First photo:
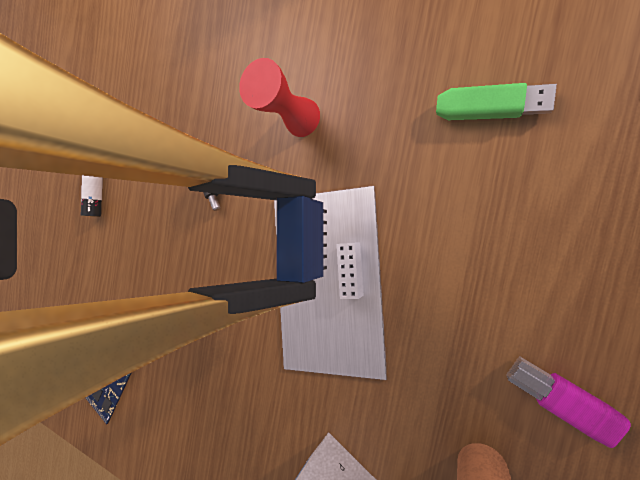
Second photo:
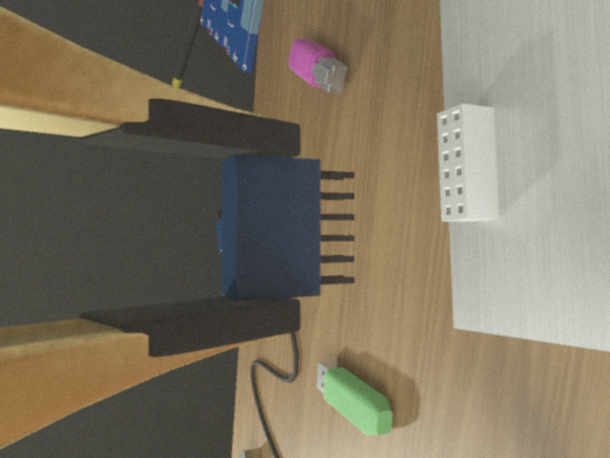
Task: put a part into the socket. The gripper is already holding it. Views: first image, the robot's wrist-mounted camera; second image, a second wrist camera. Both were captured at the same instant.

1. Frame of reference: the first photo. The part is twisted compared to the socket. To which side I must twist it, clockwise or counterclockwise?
Counterclockwise

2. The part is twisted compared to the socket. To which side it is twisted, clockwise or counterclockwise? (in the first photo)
Clockwise

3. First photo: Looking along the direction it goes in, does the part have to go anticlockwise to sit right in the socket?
Yes

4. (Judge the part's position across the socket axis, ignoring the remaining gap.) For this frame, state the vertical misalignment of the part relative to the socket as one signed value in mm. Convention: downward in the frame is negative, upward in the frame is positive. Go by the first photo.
+17.7 mm
